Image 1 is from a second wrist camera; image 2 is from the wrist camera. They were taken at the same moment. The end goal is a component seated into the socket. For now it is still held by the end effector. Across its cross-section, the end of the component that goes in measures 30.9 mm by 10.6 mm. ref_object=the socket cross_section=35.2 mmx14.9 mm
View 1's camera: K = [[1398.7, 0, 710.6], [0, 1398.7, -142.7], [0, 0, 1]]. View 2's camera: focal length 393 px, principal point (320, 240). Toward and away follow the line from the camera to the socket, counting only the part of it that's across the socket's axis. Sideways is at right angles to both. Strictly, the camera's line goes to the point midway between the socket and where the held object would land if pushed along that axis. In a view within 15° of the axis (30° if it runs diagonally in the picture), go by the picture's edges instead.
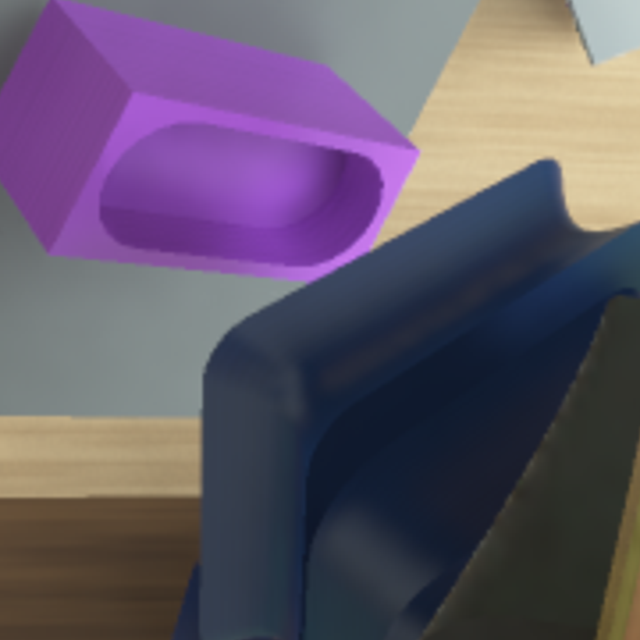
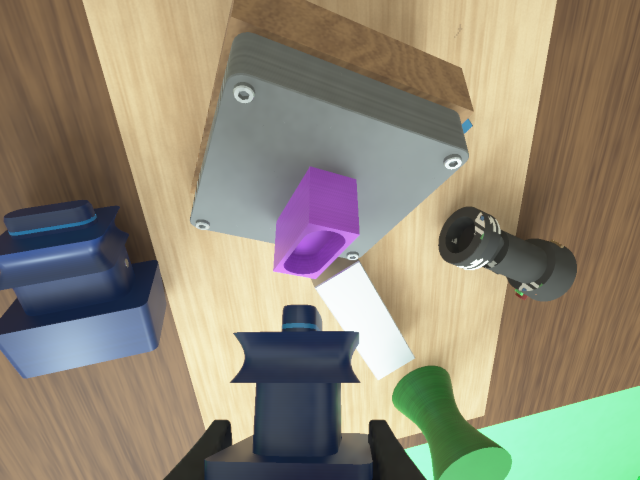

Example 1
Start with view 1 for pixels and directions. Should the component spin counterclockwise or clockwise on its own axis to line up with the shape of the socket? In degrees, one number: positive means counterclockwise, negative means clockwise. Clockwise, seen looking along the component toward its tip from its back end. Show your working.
Across its tip, its midline runs from (208, 416) to (447, 276)
Matched to the socket, that would run from (226, 347) to (430, 335)
So it's rolled about 28° counterclockwise
Final answer: -28
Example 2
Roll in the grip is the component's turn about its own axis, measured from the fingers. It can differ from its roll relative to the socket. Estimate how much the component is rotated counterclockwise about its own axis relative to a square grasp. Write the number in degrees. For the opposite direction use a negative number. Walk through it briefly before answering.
Across its tip, its midline runs from (208, 416) to (447, 276)
Square in the fingers, that would run from (209, 404) to (445, 287)
So it's rolled about 5° counterclockwise
Final answer: 5
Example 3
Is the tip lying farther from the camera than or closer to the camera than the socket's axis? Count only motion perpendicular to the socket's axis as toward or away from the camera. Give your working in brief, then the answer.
View 1: tip at (337, 340), socket at (252, 198)
View 2: tip at (303, 312), socket at (312, 254)
Let g be the gap along the axis, d the offset away from view 1's camera, and s the offset to the right in view 1
s ≈ -2.8 mm
In view 1 it looks 16.2 mm out along the axis: 0.67 g + 0.74 d + 0.01 s = 16.2
In view 2 it looks -2.8 mm across the axis (right is positive): -0.79 d + 0.61 s = -2.8
Solving: g = 22.7 mm, d = 1.4 mm
Final answer: farther
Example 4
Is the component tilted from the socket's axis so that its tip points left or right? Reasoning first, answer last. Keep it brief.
Tip at (337, 340)
20 mm back along its center line: (477, 452)
If it were straight, that would be at (446, 468)
The difference has a component of 34.8 px right
At about 11.99 px/mm, that's 34.8 / 11.99 = 2.9 mm
Its back end leans asin(2.9 / 20) = 8° that way, so its tip points left
Final answer: left
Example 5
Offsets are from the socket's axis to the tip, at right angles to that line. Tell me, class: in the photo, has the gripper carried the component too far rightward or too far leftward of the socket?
It has carried it too far leftward.
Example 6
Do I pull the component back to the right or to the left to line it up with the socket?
right
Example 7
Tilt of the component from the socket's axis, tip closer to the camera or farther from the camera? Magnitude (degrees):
closer, 6°
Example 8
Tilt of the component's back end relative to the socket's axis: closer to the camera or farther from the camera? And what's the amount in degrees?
farther, 6°
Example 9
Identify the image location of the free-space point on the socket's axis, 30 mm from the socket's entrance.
(392, 356)
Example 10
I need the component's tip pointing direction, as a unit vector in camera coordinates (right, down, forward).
[-0.78, -0.33, 0.53]
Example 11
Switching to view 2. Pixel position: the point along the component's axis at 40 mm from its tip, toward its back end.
(301, 446)
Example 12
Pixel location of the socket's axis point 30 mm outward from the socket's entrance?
(311, 335)
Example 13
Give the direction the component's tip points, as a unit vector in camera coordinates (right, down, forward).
[0.00, -0.94, 0.34]
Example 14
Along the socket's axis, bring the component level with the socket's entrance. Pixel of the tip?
(305, 252)
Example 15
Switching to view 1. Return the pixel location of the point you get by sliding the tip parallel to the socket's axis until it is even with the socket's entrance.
(237, 223)
